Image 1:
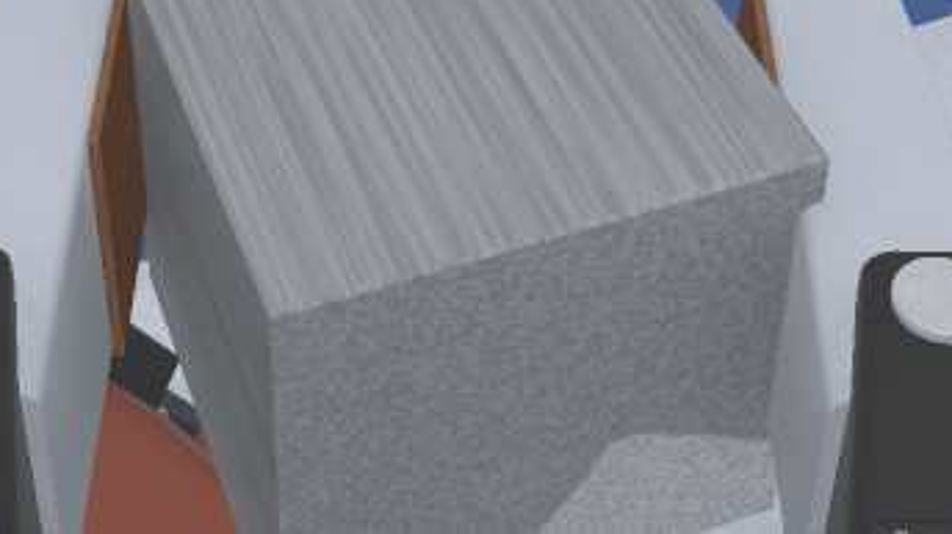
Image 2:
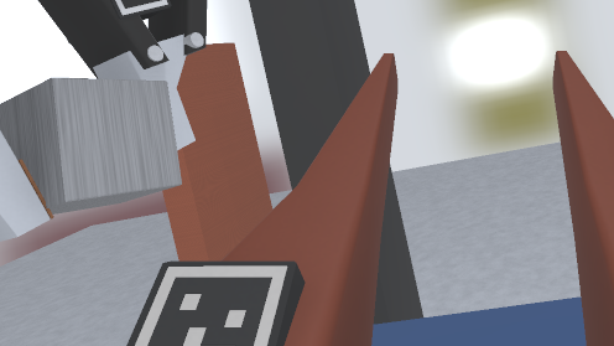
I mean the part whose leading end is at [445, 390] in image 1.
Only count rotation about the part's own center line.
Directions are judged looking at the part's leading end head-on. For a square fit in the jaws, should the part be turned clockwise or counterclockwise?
counterclockwise
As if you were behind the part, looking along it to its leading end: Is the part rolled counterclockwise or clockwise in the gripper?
counterclockwise
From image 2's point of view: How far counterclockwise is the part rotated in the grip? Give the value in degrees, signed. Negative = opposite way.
-21
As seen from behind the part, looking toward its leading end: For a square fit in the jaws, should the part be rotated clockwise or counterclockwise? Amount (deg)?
clockwise, 21°
